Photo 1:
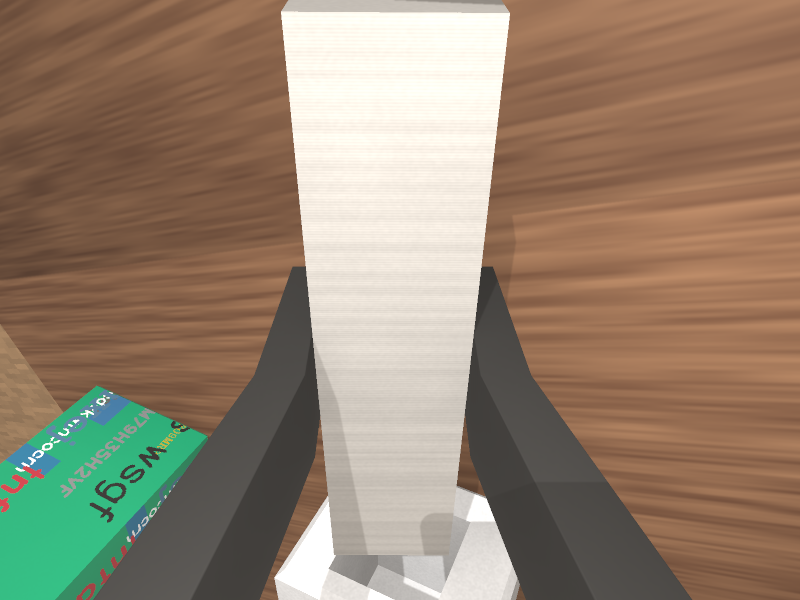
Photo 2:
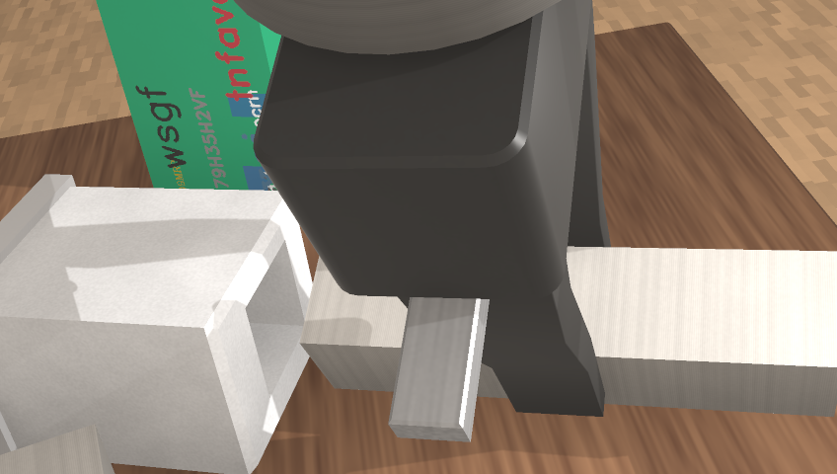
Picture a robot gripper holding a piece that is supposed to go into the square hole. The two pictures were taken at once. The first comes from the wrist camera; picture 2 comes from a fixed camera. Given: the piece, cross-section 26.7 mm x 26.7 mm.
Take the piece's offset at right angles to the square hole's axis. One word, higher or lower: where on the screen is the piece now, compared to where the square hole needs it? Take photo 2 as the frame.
higher
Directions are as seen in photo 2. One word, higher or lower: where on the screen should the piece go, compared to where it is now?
lower
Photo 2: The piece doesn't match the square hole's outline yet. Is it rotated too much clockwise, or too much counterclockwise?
It's rotated too much counterclockwise.
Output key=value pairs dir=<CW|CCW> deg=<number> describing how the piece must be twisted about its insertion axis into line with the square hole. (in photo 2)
dir=CW deg=25.1
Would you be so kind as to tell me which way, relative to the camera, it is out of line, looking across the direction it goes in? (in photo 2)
Away from the camera
